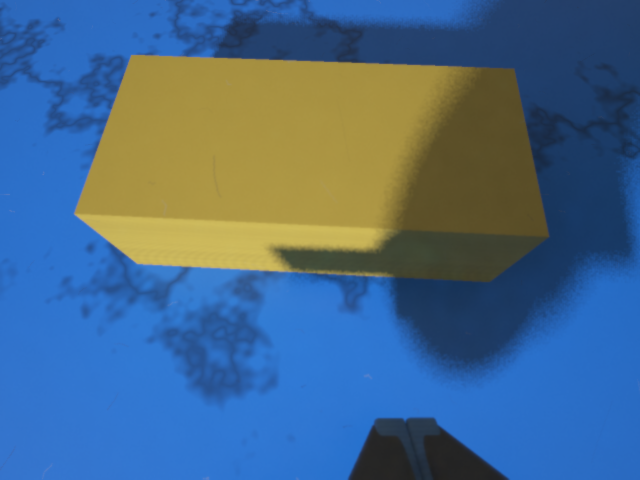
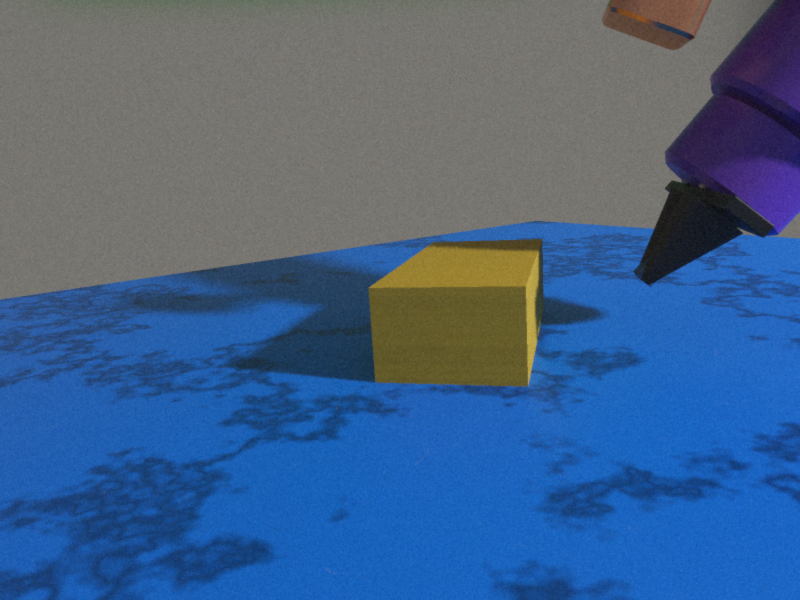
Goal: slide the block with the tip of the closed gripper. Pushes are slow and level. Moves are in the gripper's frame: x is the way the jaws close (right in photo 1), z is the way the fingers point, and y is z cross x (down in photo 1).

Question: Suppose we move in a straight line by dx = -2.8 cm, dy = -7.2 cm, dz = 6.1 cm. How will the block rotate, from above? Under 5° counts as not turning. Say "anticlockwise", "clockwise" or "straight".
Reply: straight

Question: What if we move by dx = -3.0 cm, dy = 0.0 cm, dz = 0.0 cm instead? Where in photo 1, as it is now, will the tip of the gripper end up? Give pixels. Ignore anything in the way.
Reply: [284, 431]

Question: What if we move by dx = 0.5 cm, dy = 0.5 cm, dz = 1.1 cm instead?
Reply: [413, 416]

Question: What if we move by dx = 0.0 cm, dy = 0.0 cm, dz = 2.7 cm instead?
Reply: [385, 364]

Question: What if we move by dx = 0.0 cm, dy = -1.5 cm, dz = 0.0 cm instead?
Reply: [407, 377]
